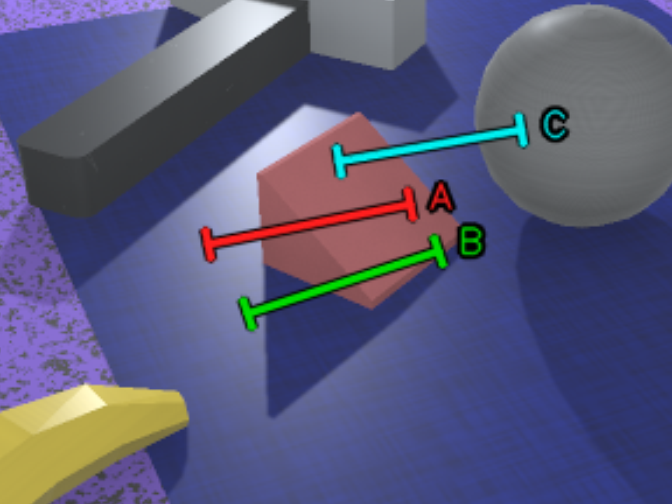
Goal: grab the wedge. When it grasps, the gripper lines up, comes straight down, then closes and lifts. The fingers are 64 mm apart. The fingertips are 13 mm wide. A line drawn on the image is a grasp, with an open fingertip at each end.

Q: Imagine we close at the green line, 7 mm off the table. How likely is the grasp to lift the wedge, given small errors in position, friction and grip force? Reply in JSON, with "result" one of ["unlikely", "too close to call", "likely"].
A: {"result": "unlikely"}
